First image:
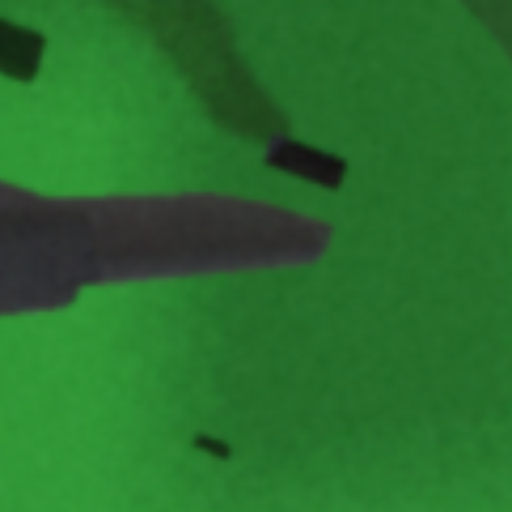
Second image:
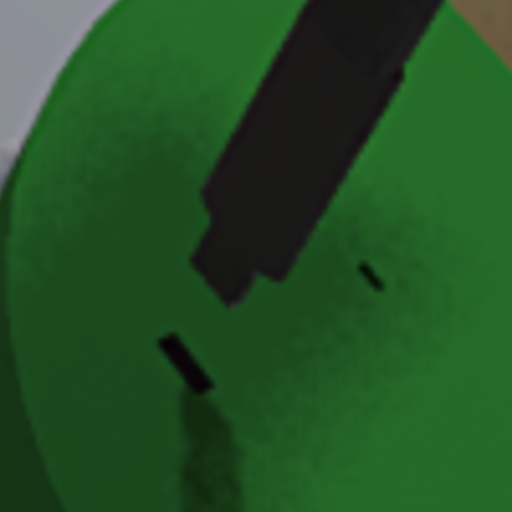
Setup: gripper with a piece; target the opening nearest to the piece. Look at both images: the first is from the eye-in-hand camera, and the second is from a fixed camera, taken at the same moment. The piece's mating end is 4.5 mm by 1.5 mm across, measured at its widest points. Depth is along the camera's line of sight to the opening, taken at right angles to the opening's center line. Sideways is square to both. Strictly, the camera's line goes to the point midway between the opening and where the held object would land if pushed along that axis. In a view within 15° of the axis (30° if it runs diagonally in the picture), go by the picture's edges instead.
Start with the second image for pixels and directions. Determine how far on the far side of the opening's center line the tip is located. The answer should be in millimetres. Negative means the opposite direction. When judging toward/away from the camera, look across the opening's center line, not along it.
+4
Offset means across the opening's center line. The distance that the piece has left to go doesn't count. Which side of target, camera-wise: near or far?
Far.
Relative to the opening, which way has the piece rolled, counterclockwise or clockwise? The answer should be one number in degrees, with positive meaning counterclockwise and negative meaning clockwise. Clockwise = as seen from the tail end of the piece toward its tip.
+3
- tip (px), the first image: (294,225)
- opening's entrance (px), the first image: (304,161)
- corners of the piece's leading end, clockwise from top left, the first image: (260,199), (336,225), (328,252), (253,226)
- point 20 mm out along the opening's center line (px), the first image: (128,163)
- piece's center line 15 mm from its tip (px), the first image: (160,234)
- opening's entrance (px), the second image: (185,364)
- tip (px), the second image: (215,281)
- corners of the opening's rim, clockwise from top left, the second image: (154,341), (175,331), (216,386), (195,396)
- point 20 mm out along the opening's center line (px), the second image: (285,192)
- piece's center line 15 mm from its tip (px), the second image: (290,150)
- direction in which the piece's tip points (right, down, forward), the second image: [-0.28, 0.50, 0.82]
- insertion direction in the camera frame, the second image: [-0.28, 0.50, 0.82]
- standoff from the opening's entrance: 5 mm
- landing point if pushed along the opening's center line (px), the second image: (192,321)
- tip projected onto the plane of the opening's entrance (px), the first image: (331,223)
